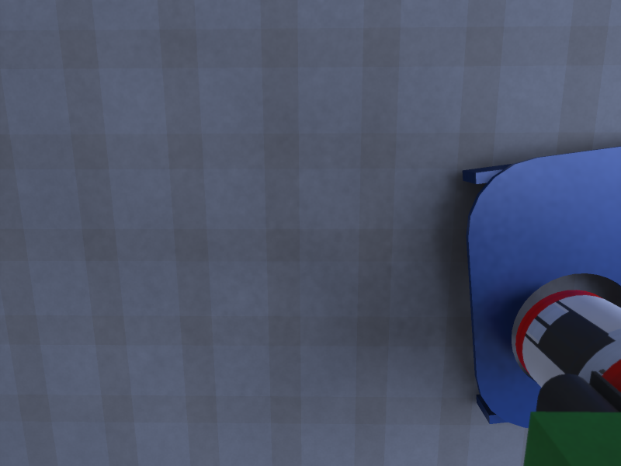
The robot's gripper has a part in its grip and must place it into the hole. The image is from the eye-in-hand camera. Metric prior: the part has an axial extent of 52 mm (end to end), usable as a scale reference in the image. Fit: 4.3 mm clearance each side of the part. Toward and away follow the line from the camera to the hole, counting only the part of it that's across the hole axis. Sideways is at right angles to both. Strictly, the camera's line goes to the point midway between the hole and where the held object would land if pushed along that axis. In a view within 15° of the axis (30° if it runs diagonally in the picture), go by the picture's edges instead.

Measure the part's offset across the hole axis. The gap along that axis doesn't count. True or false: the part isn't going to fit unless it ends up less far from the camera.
False
